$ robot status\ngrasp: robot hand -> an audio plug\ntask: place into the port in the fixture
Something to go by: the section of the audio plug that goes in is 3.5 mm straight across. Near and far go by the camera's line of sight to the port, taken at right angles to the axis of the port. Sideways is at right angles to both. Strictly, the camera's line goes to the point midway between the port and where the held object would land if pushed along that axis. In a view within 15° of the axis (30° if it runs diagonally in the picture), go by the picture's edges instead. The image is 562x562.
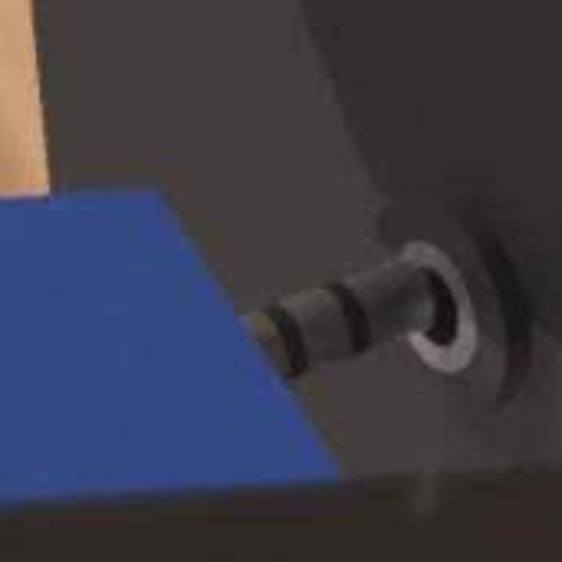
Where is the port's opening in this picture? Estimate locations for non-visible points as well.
(434, 306)

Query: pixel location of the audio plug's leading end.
(421, 290)

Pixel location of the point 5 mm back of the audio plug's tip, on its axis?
(334, 322)

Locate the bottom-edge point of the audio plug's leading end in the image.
(430, 315)

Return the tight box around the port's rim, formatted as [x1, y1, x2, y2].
[409, 265, 460, 347]

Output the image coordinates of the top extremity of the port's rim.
(420, 266)

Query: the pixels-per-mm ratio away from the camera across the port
11.5

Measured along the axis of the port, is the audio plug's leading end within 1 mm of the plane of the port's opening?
Yes

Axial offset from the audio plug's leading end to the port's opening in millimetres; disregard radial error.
0.3 mm

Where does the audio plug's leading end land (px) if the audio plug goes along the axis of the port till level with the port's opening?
(425, 289)

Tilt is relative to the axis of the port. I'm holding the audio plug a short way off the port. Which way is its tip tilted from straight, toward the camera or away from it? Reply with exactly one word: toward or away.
toward

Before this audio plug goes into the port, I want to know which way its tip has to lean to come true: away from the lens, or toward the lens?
Away from the lens

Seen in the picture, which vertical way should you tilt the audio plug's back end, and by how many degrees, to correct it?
Up, 3.2°

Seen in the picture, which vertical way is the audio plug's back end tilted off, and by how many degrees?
Down, 3.2°
